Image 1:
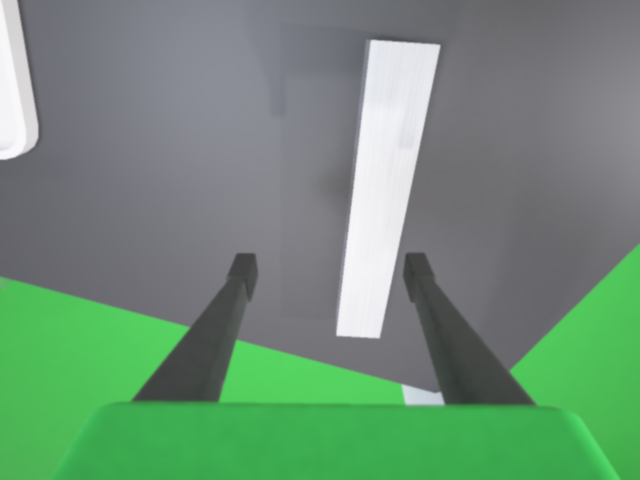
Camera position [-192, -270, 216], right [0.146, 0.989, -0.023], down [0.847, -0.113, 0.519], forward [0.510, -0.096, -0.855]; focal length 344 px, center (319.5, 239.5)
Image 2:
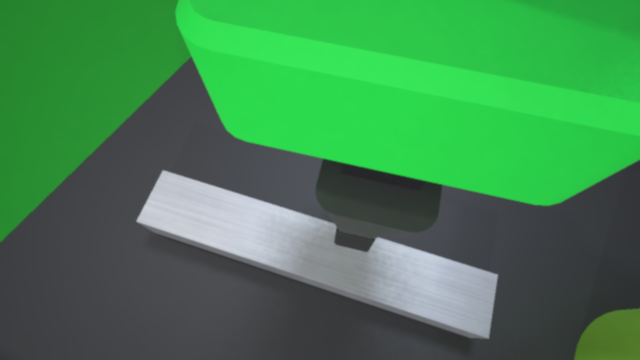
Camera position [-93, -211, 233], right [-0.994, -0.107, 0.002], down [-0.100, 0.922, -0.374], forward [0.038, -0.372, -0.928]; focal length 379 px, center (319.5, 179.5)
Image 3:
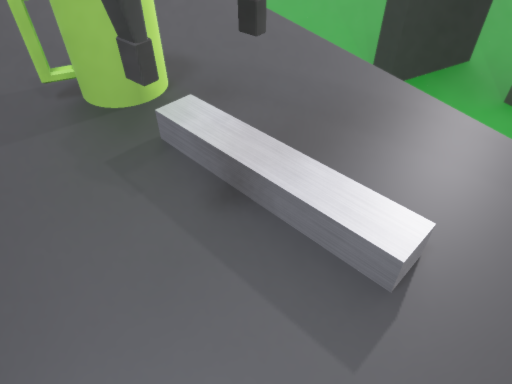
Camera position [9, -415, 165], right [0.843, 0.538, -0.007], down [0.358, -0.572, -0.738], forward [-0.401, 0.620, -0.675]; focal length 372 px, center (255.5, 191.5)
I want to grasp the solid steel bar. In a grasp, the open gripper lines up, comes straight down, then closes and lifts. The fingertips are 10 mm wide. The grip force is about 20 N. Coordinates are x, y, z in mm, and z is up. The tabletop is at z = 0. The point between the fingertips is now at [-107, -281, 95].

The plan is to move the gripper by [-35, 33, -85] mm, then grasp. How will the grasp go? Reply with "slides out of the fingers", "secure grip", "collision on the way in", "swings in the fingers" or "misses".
swings in the fingers

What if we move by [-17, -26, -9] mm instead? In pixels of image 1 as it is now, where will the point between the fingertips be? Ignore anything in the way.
[265, 227]

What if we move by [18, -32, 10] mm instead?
[263, 319]

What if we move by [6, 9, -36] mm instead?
[349, 233]

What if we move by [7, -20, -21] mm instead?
[292, 254]
